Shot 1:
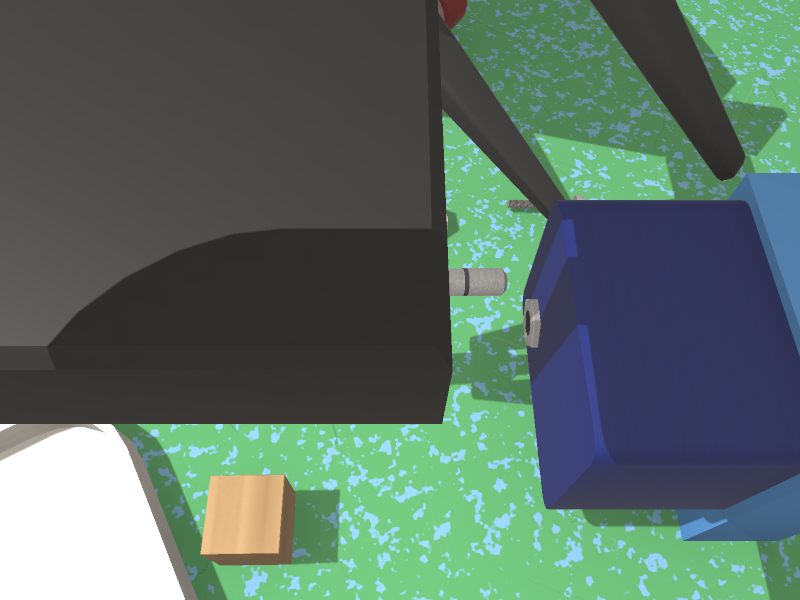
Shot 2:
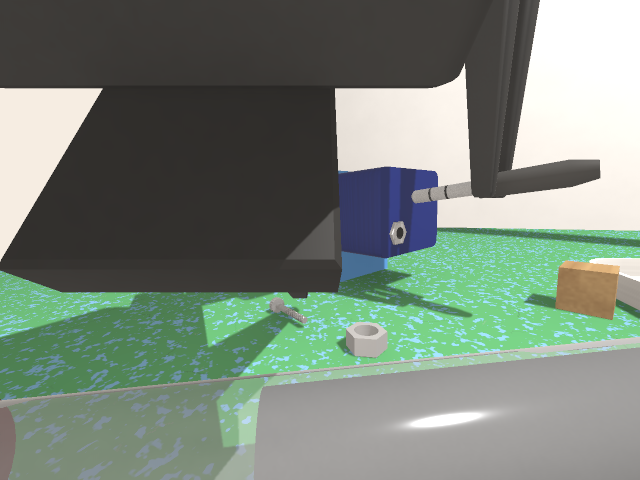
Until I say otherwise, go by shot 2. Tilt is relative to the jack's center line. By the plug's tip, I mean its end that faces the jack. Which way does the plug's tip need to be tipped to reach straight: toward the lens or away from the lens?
Away from the lens, by 4°.
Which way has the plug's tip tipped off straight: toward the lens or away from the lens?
Toward the lens, by 4°.
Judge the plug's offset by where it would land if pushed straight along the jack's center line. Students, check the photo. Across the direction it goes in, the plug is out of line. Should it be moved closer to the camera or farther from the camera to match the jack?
Farther
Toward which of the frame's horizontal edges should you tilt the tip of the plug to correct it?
Toward the top edge
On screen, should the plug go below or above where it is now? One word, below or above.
below
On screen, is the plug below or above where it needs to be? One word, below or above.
above
